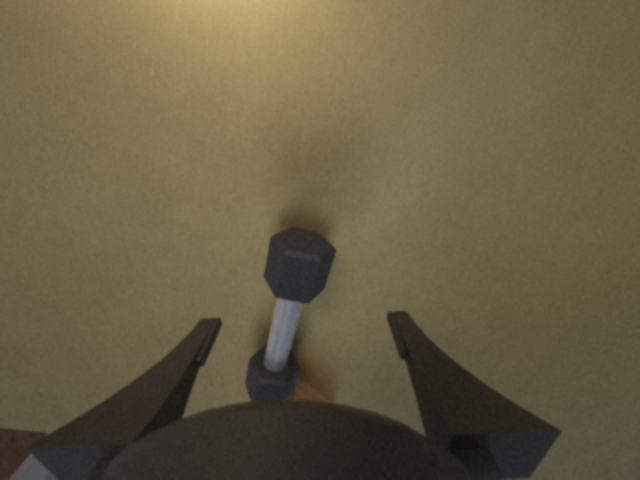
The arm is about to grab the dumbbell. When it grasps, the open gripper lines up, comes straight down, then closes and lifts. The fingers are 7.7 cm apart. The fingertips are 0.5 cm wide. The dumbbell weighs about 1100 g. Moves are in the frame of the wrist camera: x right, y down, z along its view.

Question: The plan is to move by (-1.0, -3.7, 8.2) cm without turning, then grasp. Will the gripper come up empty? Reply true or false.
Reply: true

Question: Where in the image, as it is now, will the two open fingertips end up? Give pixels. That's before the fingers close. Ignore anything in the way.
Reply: (248, 240) and (346, 236)

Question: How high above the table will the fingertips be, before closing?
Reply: 2.8 cm
